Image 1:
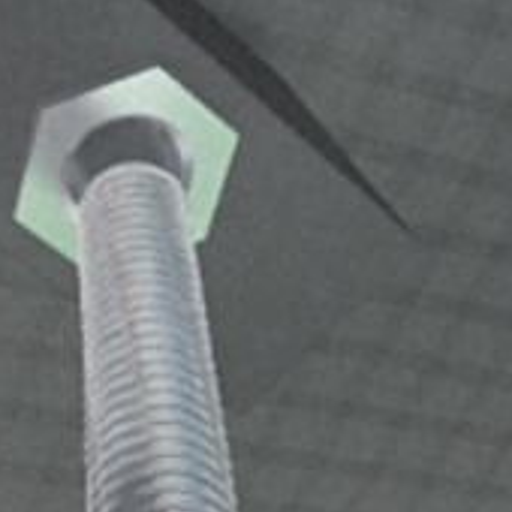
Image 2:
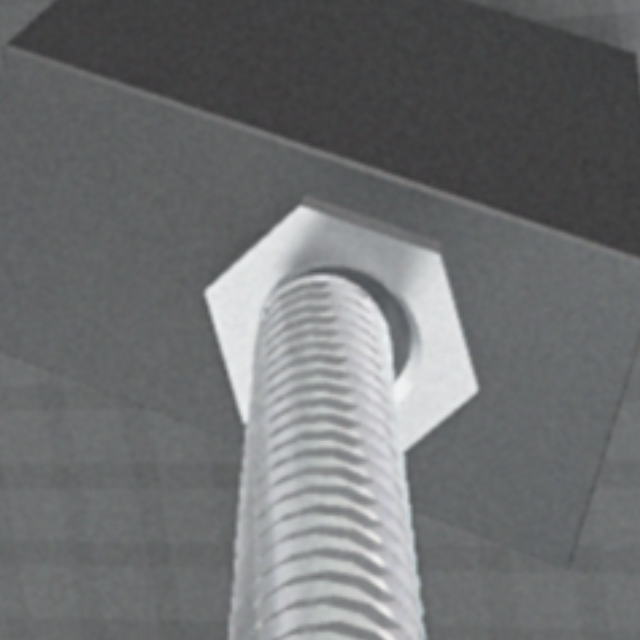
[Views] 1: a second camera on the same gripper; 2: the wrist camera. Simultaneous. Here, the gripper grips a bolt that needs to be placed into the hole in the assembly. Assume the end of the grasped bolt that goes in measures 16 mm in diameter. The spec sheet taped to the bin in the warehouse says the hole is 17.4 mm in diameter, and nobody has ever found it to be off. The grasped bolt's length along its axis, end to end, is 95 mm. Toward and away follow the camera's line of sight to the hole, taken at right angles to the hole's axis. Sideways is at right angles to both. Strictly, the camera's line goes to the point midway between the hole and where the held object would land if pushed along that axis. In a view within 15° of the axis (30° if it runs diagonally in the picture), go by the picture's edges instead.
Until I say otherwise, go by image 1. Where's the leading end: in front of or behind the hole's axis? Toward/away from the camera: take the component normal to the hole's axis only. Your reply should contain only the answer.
Behind
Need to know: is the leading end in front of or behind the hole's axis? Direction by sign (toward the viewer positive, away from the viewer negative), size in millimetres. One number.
-2.6
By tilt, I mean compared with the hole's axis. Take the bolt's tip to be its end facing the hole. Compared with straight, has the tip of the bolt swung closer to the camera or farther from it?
farther
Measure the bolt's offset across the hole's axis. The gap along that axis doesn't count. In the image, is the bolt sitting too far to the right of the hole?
No
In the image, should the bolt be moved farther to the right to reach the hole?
Yes
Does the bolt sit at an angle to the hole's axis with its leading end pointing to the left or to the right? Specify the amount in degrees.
Right, 11°
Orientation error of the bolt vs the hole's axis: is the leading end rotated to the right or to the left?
Right
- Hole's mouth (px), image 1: [126, 176]
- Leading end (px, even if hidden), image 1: [133, 209]
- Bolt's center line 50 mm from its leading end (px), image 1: [153, 424]
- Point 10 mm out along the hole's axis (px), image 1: [145, 210]
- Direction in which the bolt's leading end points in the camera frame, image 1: [0.00, -0.54, 0.84]
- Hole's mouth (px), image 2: [339, 340]
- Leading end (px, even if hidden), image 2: [321, 338]
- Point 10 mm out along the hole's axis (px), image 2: [324, 392]
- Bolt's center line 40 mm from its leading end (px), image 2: [325, 566]
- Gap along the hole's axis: 4.2 mm
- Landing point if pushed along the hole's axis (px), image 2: [327, 318]
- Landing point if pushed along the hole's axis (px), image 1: [125, 195]
